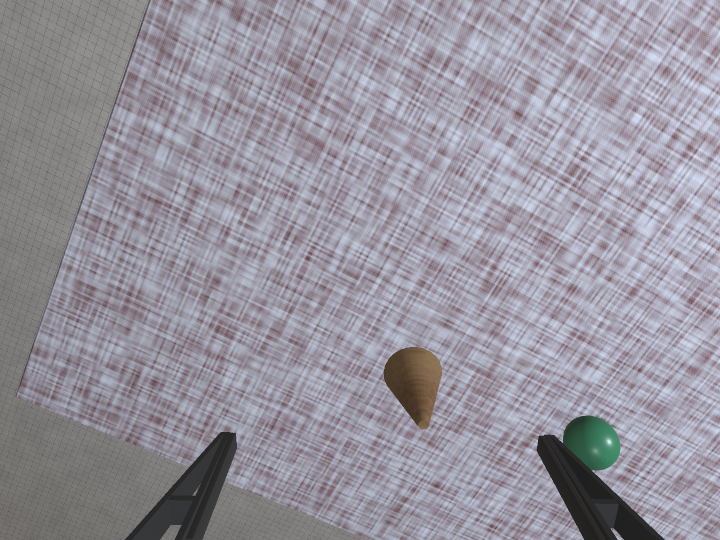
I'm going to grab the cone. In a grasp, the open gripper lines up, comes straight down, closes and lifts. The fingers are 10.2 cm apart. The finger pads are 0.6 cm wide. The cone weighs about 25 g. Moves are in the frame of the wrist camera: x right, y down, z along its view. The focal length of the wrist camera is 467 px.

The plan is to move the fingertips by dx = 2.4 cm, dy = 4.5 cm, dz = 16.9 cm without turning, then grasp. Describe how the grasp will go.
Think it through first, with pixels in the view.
Open fingertips: (334, 416) and (479, 417)
Their height above the table: 4.3 cm
Way in: clear.
The fingers overlap it by 1.1 cm from their tips.
They only catch its edge, so the first finger pushes it aside.
Answer: A finger catches its edge, and pushes it aside.

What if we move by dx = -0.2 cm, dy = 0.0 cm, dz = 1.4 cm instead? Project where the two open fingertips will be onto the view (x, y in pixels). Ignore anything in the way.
(241, 426) and (516, 428)

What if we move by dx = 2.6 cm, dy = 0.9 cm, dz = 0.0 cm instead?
(314, 465) and (614, 468)

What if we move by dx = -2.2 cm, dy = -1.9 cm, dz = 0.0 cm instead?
(172, 384) and (473, 386)

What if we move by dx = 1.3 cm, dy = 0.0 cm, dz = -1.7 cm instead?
(266, 459) and (601, 462)

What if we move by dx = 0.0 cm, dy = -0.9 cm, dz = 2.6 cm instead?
(254, 393) and (511, 396)

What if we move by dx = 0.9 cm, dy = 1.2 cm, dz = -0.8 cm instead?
(257, 486) and (573, 489)

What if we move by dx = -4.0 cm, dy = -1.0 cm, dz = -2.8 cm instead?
(69, 439) and (433, 443)

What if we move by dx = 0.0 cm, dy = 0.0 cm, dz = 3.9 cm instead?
(261, 406) and (501, 408)
